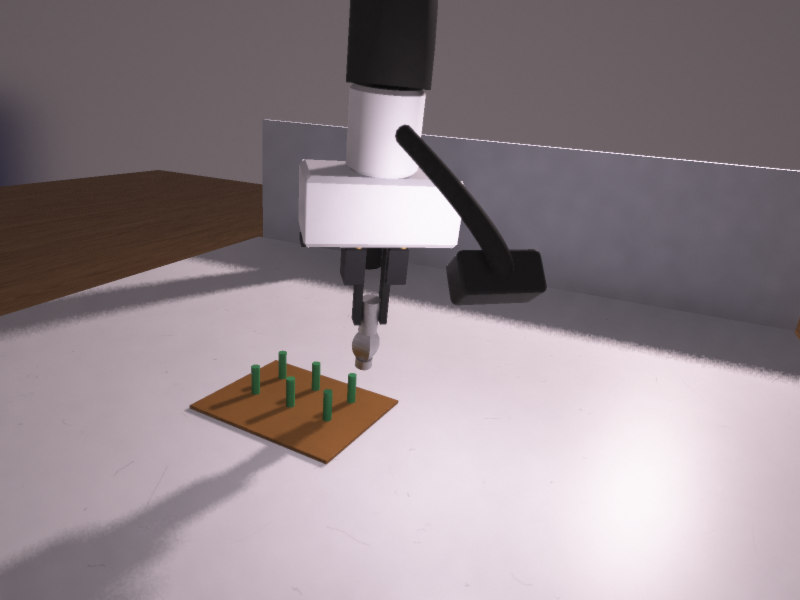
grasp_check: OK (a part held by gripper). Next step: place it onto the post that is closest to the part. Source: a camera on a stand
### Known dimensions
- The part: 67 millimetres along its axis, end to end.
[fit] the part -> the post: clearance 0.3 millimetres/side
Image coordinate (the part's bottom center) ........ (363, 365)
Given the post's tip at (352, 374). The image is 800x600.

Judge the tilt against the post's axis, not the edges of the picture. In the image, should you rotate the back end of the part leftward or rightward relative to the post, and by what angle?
Leftward, 3°

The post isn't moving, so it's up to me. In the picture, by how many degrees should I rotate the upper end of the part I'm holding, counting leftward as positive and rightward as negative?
3°

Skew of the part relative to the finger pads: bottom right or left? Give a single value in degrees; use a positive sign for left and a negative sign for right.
+1

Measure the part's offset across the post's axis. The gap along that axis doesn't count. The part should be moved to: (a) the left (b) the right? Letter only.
a

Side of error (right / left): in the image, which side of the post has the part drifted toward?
Right

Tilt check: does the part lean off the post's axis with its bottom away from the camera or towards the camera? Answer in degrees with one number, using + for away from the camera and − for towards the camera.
+11

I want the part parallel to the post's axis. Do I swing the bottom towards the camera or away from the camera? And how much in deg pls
towards, 11 deg
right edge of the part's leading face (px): (371, 366)
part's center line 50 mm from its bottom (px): (369, 316)
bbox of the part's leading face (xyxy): [354, 360, 371, 370]
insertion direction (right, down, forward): [-0.07, 0.94, 0.33]
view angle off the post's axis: 63 deg
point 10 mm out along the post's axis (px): (352, 364)
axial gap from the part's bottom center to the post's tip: 10.2 mm
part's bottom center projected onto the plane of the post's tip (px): (362, 375)
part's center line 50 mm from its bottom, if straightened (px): (366, 311)
